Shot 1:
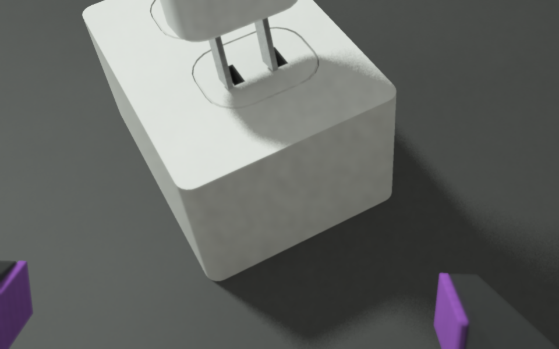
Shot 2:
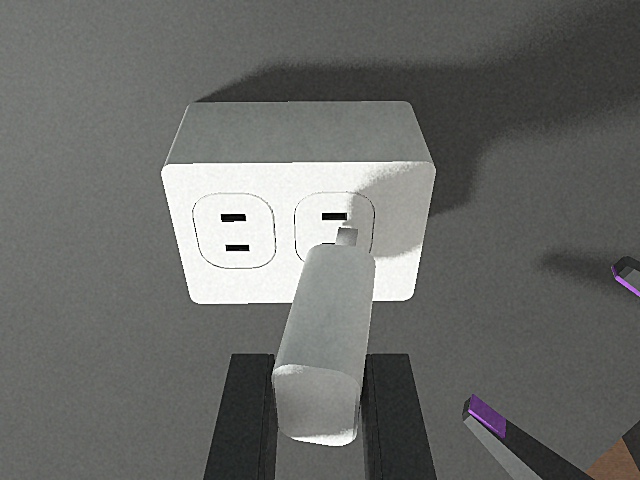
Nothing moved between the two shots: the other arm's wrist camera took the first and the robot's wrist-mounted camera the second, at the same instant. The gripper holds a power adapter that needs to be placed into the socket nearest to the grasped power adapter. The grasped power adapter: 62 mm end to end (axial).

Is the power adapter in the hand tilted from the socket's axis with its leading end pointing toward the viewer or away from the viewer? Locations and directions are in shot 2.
away
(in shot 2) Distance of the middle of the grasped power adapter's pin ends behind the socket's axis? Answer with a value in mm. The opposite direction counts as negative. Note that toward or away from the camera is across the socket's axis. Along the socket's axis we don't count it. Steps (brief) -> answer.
Shot 2: leading end at [347, 244], socket at [334, 231]
Shot 1: leading end at [248, 75], socket at [255, 65]
Let g be the gap along the axis, d the offset away from shot 2's camera, and s the offset to the right in shot 2
s ≈ 4.1 mm
In shot 2 it looks 4.4 mm out along the axis: 0.64 g + 0.77 d - 0.02 s = 4.4
In shot 1 it looks -2.2 mm out along the axis: 0.75 g - 0.29 d - 0.59 s = -2.2
Solving: g = 1.9 mm, d = 4.2 mm
Answer: 4.2
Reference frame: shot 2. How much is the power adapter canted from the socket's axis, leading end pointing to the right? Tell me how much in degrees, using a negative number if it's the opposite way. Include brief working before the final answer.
Leading end at [347, 244]
50 mm back along its center line: [323, 369]
If it were straight, that would be at [361, 373]
The difference has a component of 38.3 px to the left
At about 3.96 px/mm, that's 38.3 / 3.96 = 9.7 mm
Its rear end leans asin(9.7 / 50) = 11° that way, so its leading end points to the right
Answer: 11
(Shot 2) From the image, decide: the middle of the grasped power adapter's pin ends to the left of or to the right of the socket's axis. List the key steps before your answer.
Leading end at [347, 244], socket at [334, 231]
Gap along the axis ≈ 1.9 mm
Pushed straight in, it lands at [347, 240]
Its miss has a component of 12.4 px to the right
Scale that way ≈ 3.03 px/mm
Offset = 12.4 / 3.03 = 4.1 mm
Answer: right
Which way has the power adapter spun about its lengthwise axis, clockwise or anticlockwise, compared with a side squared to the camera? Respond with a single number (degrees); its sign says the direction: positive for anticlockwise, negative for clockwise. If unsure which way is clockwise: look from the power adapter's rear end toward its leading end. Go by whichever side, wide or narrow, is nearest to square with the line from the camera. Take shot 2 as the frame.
6
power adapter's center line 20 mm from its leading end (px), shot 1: [232, 5]
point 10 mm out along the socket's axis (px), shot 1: [250, 36]
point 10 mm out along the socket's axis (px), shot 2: [335, 252]
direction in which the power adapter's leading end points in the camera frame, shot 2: [0.17, -0.63, 0.76]
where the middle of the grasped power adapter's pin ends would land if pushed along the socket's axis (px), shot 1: [249, 81]
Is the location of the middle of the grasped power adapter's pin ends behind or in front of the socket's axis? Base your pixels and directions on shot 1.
in front
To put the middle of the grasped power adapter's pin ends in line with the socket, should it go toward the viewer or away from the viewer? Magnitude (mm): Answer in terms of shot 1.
away, 5.5 mm
